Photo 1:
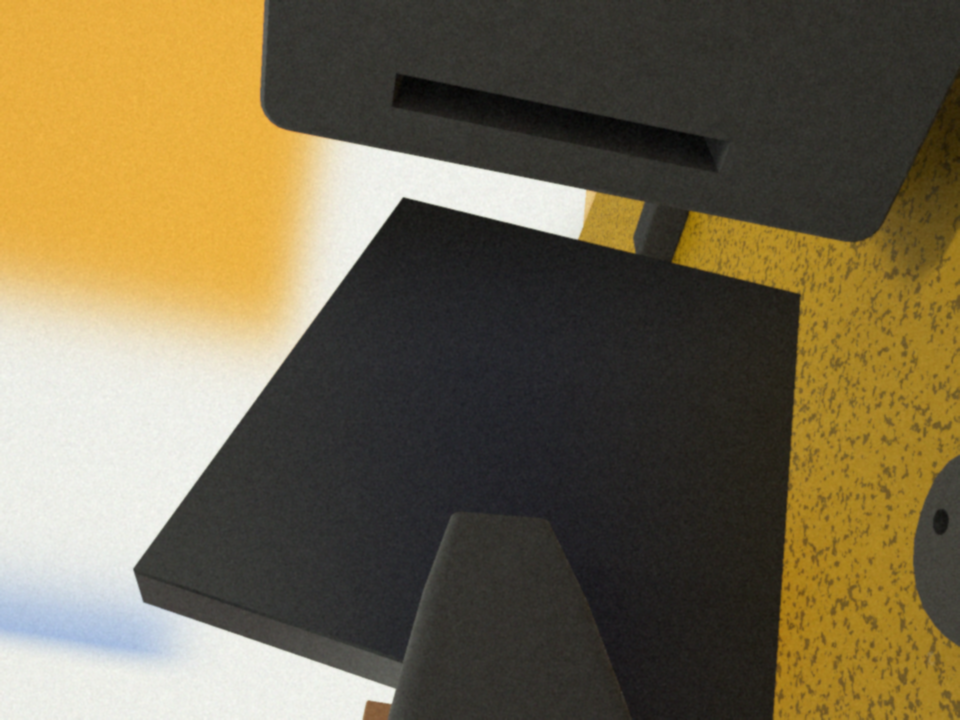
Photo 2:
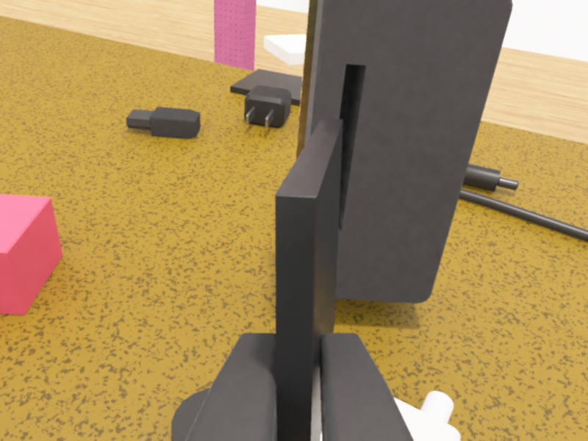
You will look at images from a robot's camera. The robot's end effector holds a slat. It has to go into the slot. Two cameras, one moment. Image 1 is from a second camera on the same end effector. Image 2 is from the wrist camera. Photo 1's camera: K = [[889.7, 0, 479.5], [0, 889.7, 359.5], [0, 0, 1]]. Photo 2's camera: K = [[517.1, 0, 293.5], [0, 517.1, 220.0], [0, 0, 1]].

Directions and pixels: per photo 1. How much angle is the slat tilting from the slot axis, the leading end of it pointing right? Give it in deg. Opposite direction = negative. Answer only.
15

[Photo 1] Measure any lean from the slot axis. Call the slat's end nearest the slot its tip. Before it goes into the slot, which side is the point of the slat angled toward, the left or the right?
It's angled toward the right.

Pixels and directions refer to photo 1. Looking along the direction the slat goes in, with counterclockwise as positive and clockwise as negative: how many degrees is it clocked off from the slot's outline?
5°

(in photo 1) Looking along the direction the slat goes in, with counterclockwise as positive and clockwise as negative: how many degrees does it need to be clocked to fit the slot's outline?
-5°

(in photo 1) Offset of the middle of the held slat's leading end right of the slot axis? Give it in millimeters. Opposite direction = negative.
3

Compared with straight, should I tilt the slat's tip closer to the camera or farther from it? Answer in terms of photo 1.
Farther from the camera.

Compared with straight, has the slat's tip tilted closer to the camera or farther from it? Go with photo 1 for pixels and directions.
Closer to the camera.

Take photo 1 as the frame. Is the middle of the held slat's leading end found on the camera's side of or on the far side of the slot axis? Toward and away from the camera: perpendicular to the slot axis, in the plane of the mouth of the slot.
Far side
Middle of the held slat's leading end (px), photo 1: [591, 257]
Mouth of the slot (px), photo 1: [561, 124]
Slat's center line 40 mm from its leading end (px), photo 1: [510, 471]
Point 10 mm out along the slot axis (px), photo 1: [563, 147]
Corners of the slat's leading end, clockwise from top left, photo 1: [403, 195], [801, 293], [788, 323], [402, 226]
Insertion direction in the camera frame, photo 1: [0.05, -0.57, 0.82]
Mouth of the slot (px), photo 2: [343, 155]
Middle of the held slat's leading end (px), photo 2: [328, 227]
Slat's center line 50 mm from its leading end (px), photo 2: [305, 331]
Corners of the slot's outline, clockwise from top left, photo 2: [346, 63], [366, 65], [341, 230], [324, 229]
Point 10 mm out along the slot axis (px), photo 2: [346, 170]
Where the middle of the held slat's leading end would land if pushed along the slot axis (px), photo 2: [323, 168]
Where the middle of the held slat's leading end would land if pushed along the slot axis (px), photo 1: [581, 163]

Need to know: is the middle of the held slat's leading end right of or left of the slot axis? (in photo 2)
Left
